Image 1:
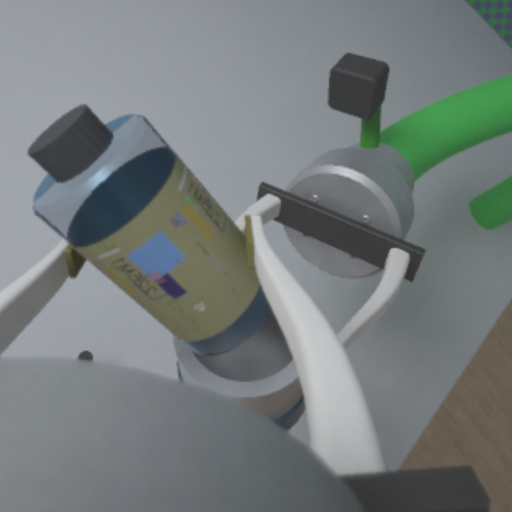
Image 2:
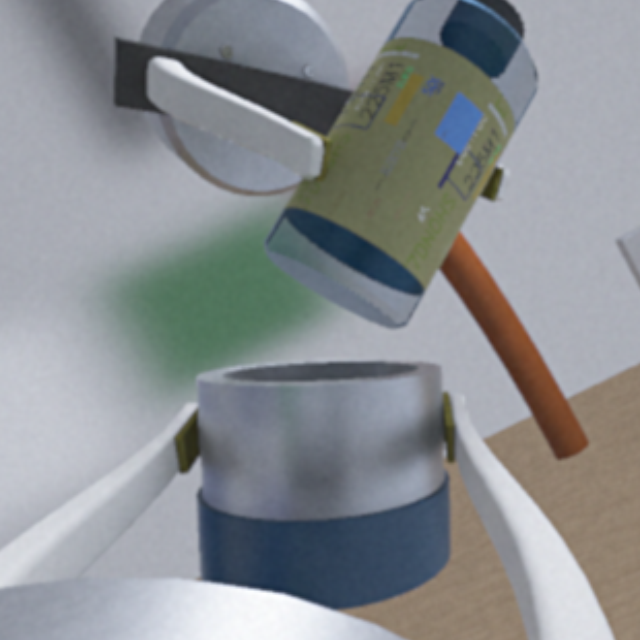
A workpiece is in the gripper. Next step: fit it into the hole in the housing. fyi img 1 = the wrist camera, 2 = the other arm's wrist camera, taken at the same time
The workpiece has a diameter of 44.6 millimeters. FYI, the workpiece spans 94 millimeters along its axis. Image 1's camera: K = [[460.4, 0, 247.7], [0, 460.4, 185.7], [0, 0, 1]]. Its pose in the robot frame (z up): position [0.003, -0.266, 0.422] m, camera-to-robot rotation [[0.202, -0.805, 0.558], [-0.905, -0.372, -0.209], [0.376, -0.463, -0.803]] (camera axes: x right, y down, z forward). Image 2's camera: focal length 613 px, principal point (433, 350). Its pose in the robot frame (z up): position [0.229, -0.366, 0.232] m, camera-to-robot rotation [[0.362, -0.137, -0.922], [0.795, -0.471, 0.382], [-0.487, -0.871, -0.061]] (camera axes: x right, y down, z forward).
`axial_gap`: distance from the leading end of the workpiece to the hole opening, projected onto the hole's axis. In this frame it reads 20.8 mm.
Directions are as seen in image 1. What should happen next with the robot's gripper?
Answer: Tilt the workpiece's tail end 31° to the right and 10° nearer to the camera, pivoting on its leading end. Move the workpiece 5.7 mm to the right and 3.9 mm further from the camera. Then guide it straight in.
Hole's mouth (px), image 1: (245, 323)
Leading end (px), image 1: (230, 305)
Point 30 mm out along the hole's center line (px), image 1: (244, 283)
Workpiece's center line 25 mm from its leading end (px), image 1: (194, 268)
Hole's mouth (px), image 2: (323, 370)
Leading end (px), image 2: (332, 292)
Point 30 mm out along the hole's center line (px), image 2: (319, 256)
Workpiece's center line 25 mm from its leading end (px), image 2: (377, 216)
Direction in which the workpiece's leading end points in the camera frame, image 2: [-0.48, 0.87, -0.13]
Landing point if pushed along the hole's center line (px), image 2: (335, 367)
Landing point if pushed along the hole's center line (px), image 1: (232, 332)
